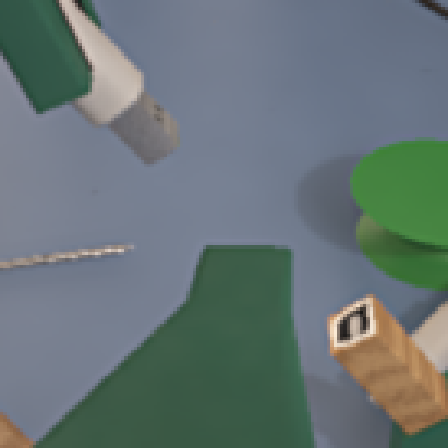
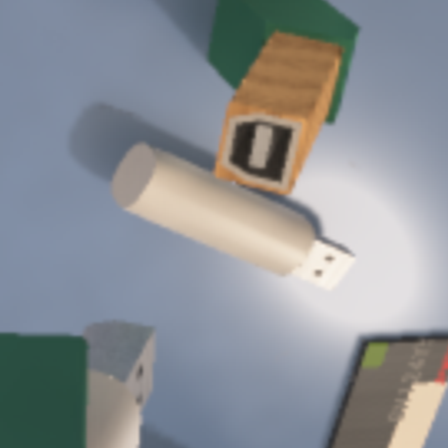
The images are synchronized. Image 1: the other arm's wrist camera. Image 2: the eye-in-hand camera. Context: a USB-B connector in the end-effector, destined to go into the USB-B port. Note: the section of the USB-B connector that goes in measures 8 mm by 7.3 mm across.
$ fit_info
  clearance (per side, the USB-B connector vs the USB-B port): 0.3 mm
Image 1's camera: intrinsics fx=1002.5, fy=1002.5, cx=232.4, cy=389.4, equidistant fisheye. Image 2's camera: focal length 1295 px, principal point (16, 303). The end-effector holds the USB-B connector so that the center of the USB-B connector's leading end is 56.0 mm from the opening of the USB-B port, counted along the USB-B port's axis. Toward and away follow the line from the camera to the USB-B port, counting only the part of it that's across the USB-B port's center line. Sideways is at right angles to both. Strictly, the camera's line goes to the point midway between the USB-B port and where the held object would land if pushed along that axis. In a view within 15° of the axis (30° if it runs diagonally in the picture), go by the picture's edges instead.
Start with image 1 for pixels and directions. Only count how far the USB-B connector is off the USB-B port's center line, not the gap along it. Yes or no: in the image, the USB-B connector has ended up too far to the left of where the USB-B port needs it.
Yes
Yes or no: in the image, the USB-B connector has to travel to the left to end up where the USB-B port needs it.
No
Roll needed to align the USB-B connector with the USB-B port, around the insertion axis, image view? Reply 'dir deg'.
cw 6
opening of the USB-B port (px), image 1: (352, 324)
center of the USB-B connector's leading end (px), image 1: (163, 147)
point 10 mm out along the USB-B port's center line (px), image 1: (325, 295)
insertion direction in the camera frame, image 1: [0.61, 0.55, 0.56]
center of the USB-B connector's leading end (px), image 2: (120, 351)
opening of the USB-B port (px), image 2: (259, 149)
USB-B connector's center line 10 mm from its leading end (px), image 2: (91, 403)
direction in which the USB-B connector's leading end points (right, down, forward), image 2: [0.36, -0.49, 0.80]
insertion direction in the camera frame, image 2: [0.36, -0.49, 0.79]
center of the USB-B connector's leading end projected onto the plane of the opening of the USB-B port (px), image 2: (239, 145)
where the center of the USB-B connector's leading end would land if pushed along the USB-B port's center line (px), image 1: (340, 331)
